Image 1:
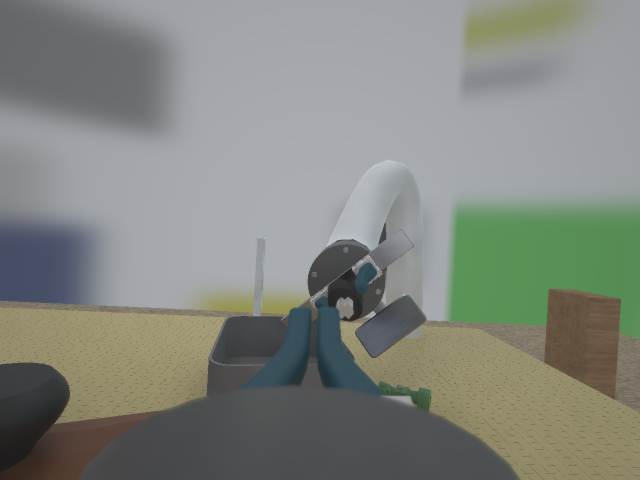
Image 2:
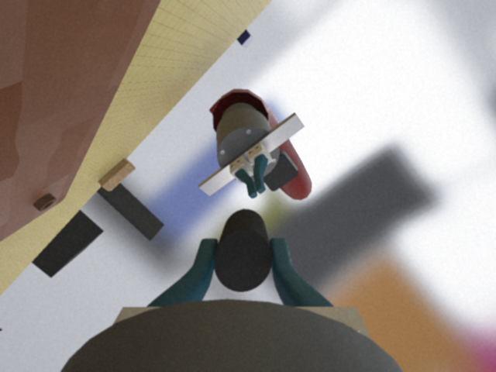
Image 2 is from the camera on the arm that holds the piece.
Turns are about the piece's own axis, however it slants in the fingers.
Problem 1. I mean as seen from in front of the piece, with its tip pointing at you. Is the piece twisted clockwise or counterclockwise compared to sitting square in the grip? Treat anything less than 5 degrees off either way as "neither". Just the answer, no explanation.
Counterclockwise
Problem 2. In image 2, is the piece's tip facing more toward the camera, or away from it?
Away
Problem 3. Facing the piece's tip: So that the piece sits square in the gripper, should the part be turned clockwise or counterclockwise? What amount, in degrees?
10 degrees clockwise
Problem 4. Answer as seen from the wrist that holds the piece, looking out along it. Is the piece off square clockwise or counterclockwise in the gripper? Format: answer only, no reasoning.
Clockwise
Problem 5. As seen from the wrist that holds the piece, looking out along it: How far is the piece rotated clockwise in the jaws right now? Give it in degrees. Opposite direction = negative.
10
